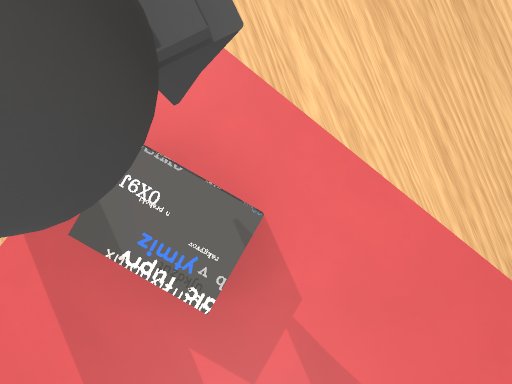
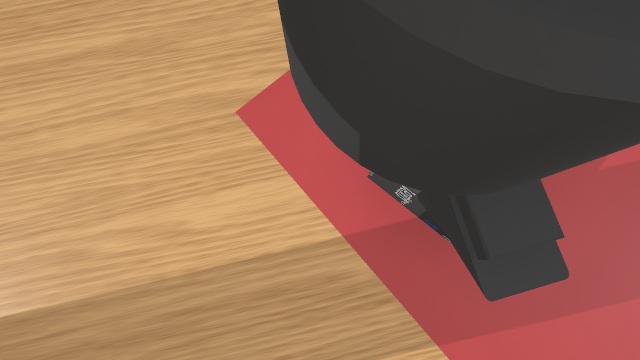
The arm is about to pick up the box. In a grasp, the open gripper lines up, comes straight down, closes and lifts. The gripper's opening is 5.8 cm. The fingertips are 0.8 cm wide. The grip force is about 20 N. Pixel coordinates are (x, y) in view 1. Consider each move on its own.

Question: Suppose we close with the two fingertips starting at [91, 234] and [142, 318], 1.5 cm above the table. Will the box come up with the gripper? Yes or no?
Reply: No

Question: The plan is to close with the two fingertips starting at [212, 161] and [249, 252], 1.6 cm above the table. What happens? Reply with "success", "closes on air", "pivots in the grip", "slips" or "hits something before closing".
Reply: slips
